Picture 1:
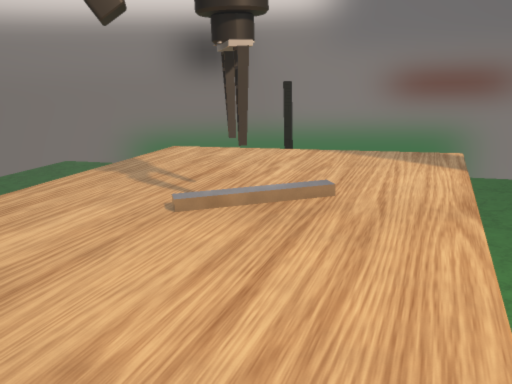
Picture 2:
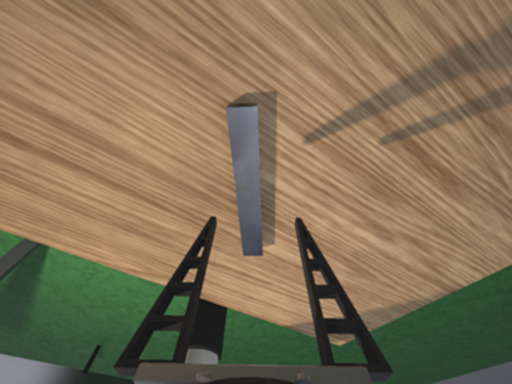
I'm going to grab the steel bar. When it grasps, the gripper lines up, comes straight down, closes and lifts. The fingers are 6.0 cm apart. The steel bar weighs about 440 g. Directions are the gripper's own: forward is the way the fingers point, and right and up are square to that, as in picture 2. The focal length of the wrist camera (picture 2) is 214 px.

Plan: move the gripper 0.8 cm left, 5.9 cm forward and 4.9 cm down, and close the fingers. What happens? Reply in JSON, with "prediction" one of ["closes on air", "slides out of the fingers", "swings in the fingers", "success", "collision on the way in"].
{"prediction": "success"}

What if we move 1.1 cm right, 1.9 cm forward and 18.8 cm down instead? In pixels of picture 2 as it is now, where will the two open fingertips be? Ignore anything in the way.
[239, 317] and [284, 318]

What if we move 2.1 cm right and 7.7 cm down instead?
[245, 280] and [307, 281]

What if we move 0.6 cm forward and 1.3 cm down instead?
[219, 227] and [292, 228]

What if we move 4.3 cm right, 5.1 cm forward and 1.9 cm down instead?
[268, 201] and [328, 202]

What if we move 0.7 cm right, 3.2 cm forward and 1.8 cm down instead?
[231, 211] and [295, 212]

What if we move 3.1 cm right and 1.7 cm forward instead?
[257, 207] and [329, 208]

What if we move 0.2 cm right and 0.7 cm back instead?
[217, 227] and [298, 228]

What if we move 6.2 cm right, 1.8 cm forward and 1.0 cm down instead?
[293, 216] and [363, 217]
